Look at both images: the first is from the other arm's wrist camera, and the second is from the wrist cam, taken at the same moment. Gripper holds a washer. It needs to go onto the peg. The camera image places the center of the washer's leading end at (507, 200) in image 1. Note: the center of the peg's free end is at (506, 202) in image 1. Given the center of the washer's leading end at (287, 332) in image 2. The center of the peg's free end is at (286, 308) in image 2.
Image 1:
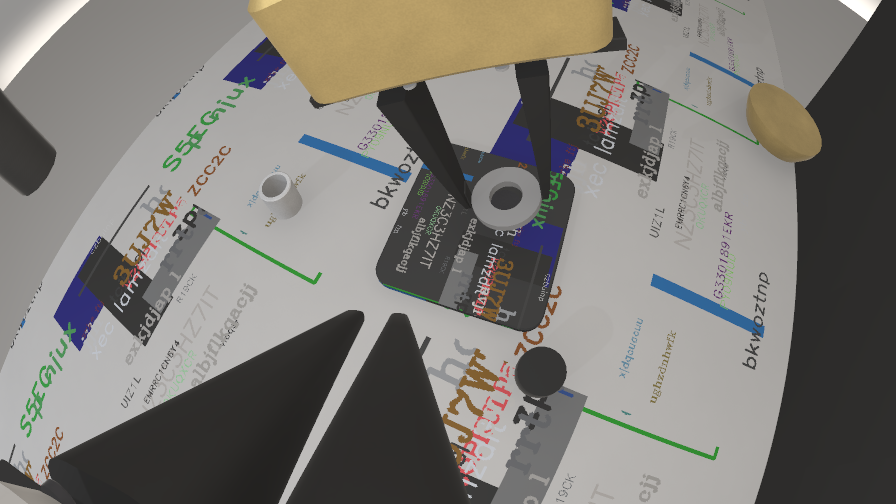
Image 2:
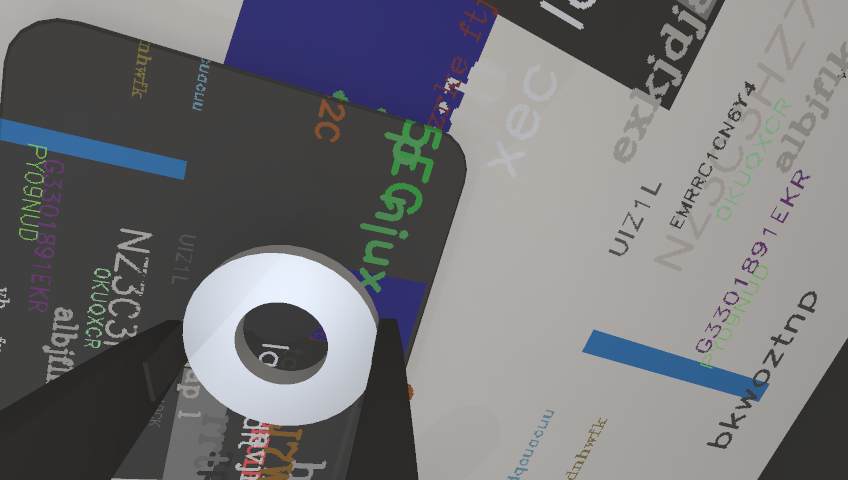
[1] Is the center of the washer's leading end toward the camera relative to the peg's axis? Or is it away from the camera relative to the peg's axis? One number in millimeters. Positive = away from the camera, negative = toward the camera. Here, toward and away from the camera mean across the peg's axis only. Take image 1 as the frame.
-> -2.5
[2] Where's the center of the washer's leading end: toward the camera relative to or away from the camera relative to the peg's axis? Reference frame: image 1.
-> toward
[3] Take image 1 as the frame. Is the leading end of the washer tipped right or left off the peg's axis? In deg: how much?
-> right, 16 degrees
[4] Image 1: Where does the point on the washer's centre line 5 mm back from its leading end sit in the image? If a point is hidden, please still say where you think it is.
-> (505, 195)
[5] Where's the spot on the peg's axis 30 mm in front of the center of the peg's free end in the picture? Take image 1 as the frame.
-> (511, 173)
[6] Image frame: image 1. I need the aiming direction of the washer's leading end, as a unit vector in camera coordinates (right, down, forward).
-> [0.29, 0.42, 0.86]
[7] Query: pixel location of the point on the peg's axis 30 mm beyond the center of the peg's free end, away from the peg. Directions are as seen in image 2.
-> (289, 384)
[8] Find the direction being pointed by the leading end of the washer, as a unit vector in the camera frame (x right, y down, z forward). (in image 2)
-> [0.00, -0.31, 0.95]
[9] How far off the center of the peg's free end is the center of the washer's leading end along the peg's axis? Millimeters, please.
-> 6.8 mm
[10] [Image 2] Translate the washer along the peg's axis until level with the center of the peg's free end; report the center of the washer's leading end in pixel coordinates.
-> (287, 318)
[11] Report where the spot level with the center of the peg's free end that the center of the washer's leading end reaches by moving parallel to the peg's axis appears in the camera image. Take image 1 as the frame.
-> (506, 206)
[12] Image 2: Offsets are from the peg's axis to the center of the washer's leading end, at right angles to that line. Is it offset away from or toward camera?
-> Away
